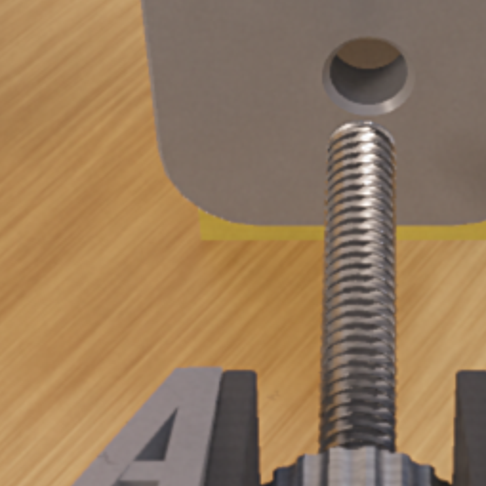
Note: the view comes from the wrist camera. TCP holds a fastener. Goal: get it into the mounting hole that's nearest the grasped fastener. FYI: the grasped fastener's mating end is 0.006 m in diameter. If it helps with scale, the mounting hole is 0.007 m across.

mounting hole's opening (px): (368, 76)
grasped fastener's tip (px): (361, 144)
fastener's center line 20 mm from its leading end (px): (359, 326)
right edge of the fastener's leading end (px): (395, 144)
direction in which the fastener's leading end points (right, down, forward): [0.01, -0.83, 0.56]
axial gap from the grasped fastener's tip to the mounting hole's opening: 10 mm
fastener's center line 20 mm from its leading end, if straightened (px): (361, 306)
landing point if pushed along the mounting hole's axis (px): (361, 75)
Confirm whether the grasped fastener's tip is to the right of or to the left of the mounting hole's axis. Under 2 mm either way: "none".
none
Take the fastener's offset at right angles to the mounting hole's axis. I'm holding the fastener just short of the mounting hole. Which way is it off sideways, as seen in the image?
Left.
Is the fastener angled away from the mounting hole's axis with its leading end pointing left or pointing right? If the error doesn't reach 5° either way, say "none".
none
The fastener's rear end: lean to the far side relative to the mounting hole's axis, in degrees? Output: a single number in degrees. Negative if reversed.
6
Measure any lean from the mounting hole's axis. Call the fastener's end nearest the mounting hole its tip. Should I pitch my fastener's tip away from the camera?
Yes.
